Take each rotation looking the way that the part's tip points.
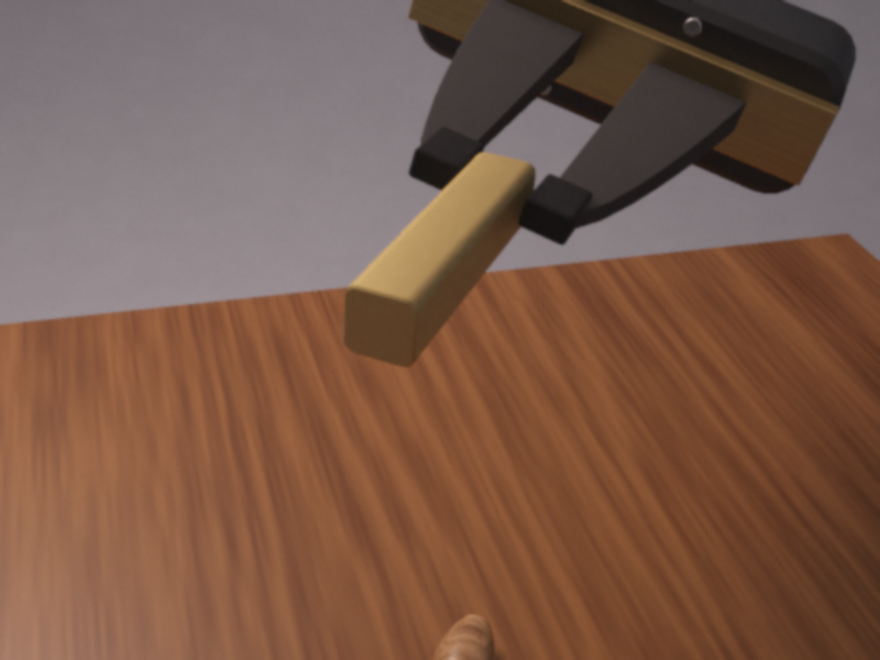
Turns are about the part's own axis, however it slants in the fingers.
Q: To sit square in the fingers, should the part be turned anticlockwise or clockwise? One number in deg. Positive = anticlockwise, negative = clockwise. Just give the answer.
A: 12
